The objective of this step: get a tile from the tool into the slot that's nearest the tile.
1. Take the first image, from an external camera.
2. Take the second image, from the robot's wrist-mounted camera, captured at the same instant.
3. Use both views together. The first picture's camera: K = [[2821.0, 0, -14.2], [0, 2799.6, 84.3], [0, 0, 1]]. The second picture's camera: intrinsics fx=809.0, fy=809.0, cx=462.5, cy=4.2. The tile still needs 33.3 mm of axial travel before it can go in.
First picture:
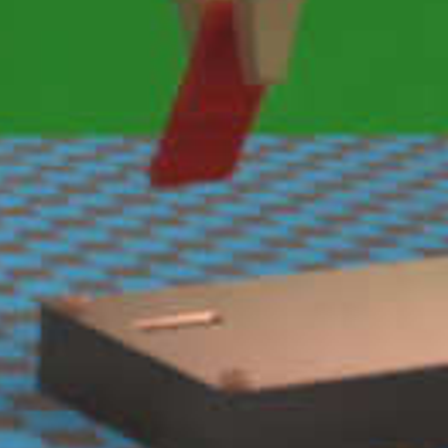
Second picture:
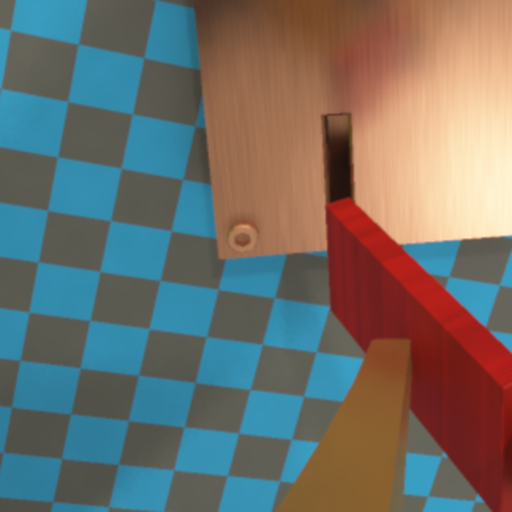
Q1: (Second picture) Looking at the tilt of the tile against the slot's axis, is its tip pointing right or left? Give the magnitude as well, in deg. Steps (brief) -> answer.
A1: Tip at (339, 253)
30 mm back along its center line: (433, 357)
If it were straight, that would be at (340, 380)
The difference has a component of 95.1 px right
At about 7.3 px/mm, that's 95.1 / 7.3 = 13.0 mm
Its back end leans asin(13.0 / 30) = 26° that way, so its tip points left
Answer: Left, 26°
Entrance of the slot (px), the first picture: (179, 322)
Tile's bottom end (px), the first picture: (188, 179)
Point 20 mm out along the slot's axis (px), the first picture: (184, 237)
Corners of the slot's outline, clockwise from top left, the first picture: (134, 324), (210, 315), (223, 320), (146, 329)
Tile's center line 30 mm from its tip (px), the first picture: (228, 72)
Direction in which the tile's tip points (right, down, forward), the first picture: [-0.25, 0.80, 0.54]
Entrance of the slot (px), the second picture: (338, 162)
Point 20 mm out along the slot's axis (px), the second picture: (338, 212)
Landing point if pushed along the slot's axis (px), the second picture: (338, 162)
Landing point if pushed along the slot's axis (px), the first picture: (178, 322)

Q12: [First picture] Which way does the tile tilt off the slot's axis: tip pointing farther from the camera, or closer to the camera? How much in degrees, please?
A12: Farther, 22°

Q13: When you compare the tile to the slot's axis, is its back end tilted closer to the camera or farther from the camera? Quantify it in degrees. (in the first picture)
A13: Closer, 22°
